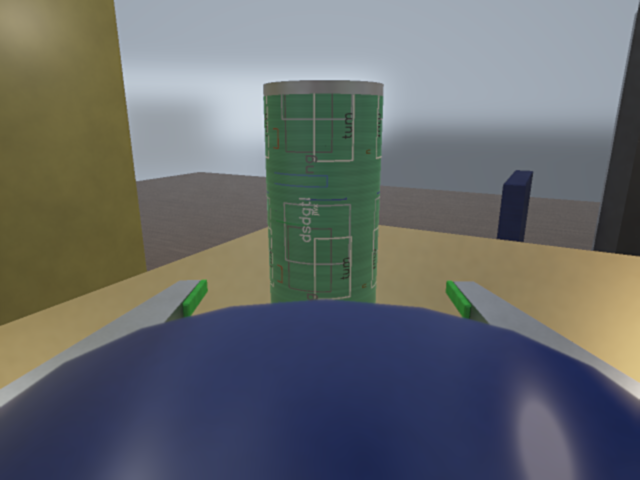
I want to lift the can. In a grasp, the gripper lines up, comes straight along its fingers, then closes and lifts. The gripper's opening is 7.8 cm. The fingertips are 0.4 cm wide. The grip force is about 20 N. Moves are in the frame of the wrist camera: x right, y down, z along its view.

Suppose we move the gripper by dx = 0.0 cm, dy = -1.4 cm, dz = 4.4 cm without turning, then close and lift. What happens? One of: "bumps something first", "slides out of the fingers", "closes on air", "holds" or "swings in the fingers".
slides out of the fingers

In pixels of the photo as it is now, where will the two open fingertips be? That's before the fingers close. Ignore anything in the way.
[235, 241] and [415, 242]

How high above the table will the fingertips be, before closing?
6.9 cm

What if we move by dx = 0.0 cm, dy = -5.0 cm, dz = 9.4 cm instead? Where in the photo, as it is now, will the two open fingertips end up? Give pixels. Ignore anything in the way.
[252, 175] and [394, 175]

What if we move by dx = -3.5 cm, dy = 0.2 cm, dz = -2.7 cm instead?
[50, 304] and [344, 306]

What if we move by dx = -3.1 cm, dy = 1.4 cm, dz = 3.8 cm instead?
[156, 308] and [343, 309]
